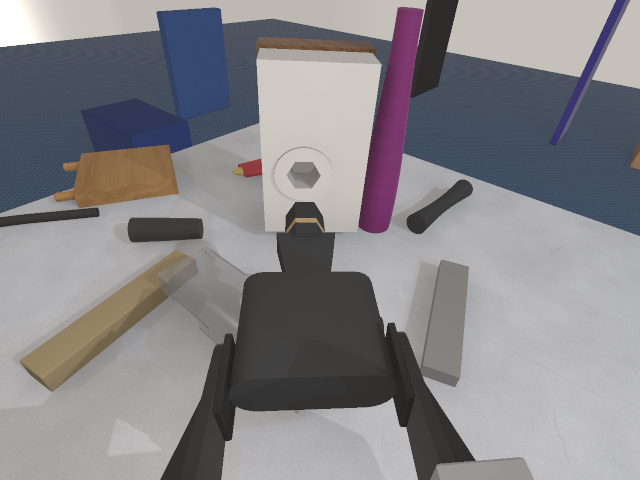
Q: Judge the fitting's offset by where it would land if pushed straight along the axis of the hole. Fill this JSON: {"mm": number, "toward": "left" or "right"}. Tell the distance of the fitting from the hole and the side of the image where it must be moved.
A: {"mm": 0.9, "toward": "right"}
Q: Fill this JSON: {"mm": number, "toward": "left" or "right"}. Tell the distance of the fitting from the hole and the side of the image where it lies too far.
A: {"mm": 0.9, "toward": "left"}
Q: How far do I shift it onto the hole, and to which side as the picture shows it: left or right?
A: 0.9 mm to the right
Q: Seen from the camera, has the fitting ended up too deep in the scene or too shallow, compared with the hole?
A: Too shallow
